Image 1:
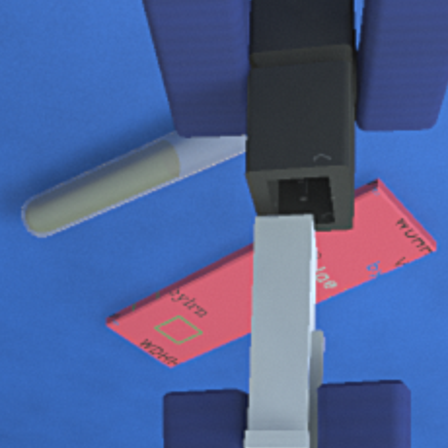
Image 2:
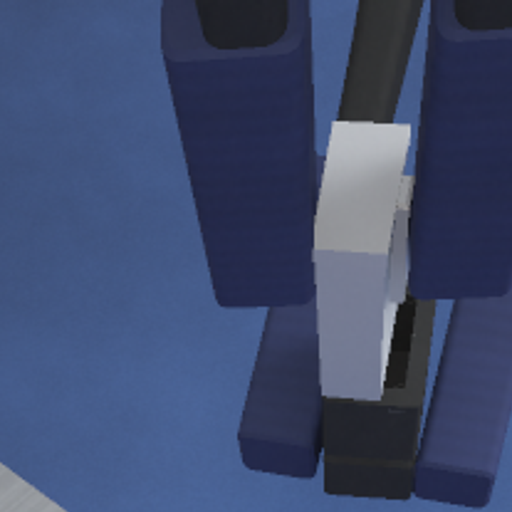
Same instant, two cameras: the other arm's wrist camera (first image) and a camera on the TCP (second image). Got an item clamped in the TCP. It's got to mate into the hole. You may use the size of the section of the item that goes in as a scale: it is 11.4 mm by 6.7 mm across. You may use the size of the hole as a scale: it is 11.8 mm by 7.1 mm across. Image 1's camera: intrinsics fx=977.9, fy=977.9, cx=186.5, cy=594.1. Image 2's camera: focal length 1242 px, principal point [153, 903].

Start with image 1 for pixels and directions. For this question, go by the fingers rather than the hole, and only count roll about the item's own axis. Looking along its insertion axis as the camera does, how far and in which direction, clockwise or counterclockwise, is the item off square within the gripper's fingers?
It's 8° clockwise off square in the fingers.
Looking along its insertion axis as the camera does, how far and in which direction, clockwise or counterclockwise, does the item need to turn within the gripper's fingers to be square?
It needs to turn 8° counterclockwise in the fingers.
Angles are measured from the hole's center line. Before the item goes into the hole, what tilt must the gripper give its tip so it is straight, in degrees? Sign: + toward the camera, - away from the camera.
-2°
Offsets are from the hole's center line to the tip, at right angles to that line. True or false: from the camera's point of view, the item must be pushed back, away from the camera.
False
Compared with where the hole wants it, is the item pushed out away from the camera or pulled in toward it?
Pushed out
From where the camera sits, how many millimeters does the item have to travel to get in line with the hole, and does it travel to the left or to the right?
1.7 mm, to the right
